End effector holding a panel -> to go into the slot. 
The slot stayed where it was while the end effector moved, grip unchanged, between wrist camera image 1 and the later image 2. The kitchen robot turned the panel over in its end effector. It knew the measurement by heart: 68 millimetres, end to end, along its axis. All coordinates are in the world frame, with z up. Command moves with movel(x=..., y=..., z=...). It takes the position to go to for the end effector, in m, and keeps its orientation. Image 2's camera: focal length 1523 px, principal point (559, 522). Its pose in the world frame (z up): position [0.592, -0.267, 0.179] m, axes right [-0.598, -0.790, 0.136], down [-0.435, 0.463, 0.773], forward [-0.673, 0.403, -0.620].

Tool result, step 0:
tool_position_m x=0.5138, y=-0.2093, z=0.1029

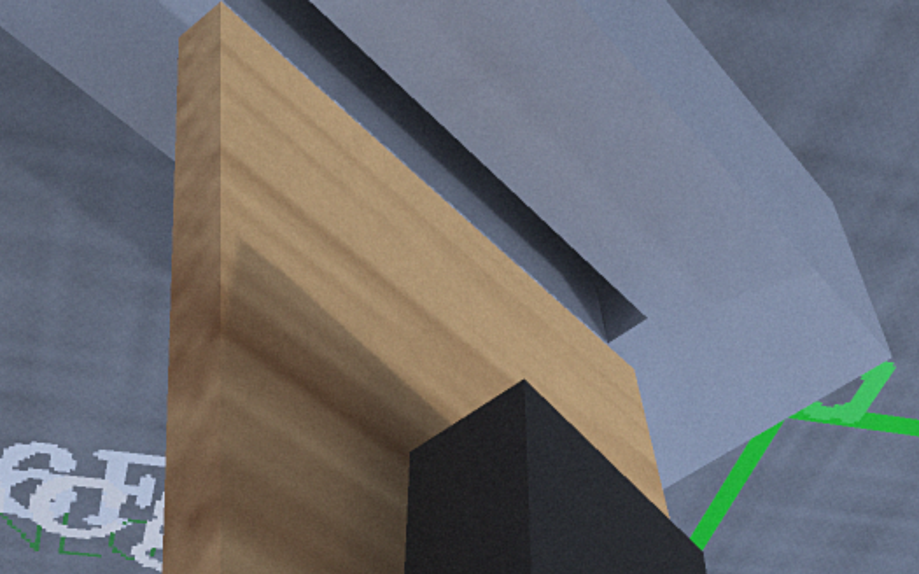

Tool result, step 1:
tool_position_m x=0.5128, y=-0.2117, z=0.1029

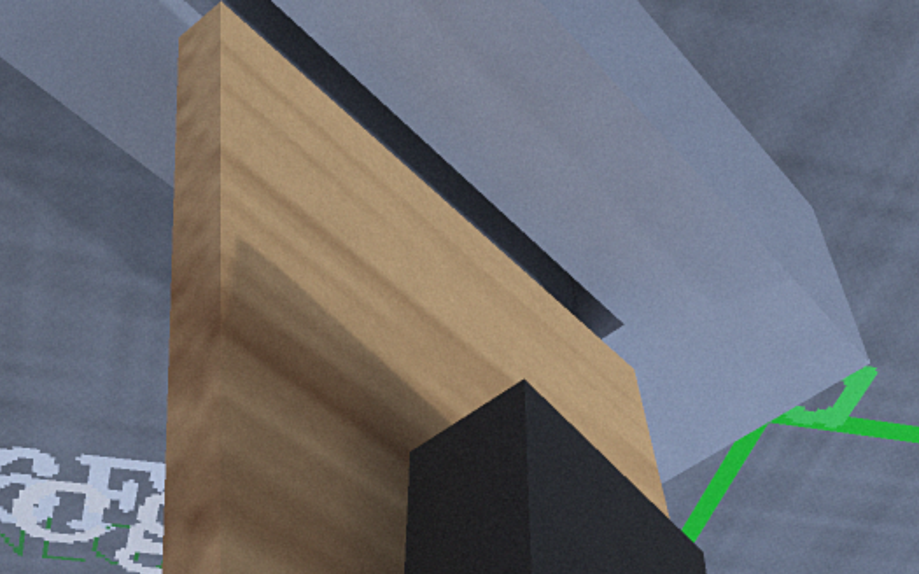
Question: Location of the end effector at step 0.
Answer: x=0.5138, y=-0.2093, z=0.1029
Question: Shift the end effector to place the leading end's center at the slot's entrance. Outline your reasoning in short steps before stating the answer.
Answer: Now at x=0.5128, y=-0.2117, z=0.1029
Move by x=0.0002, y=0.0002, z=-0.0068
x: 0.5128 + 0.0002 = 0.5130
y: -0.2117 + 0.0002 = -0.2115
z: 0.1029 - 0.0068 = 0.0961
So: movel(x=0.5130, y=-0.2115, z=0.0961)
